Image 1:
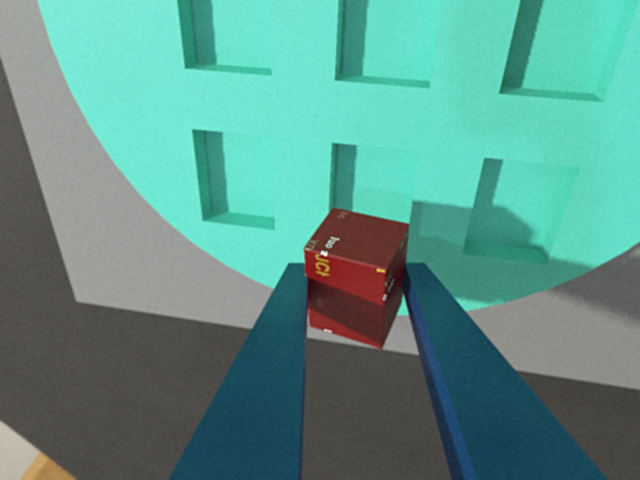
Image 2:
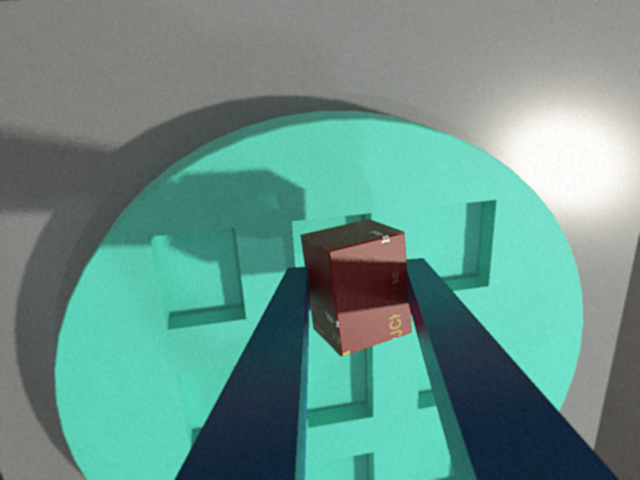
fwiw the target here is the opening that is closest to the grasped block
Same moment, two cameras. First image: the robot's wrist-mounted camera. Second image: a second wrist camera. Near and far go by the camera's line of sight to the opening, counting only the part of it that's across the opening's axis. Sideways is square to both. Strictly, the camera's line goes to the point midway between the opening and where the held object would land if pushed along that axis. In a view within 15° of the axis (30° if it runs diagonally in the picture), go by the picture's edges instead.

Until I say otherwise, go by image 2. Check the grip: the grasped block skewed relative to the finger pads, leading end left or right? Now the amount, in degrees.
left, 24 degrees
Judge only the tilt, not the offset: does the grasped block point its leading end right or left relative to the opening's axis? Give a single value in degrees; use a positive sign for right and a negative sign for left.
-15
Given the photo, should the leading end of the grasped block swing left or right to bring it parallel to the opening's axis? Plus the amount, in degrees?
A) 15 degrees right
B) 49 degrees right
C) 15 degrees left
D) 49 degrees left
A
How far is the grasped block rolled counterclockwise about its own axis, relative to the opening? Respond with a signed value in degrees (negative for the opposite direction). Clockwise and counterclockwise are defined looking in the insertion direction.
+2
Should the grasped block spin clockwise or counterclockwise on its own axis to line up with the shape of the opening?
clockwise
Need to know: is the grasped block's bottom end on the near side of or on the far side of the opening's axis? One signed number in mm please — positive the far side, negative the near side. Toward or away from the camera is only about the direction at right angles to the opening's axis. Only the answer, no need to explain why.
-9.1
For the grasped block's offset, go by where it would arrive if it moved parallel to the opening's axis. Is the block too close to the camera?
Yes.
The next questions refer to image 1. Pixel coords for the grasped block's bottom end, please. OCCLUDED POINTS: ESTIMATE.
(369, 255)
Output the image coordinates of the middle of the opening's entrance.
(370, 197)
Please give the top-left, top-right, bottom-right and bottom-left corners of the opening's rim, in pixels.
(331, 142), (420, 151), (405, 246), (327, 236)
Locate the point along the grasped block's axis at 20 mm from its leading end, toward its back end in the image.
(348, 293)
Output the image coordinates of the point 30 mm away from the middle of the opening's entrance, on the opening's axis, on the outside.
(361, 237)
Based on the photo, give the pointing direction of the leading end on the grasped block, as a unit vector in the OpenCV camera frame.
[0.41, -0.57, 0.71]
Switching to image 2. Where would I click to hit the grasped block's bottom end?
(340, 273)
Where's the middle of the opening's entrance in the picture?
(334, 263)
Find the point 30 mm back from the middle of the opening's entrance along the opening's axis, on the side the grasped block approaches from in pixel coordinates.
(351, 298)
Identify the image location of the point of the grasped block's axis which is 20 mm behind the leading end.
(367, 291)
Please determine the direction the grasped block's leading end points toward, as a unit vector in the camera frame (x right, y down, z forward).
[-0.39, -0.21, 0.90]
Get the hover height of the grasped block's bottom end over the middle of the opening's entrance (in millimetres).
26.8 mm
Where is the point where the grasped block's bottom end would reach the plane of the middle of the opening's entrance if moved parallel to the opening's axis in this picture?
(326, 245)
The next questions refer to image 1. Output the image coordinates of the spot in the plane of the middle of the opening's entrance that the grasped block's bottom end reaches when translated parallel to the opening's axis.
(376, 217)
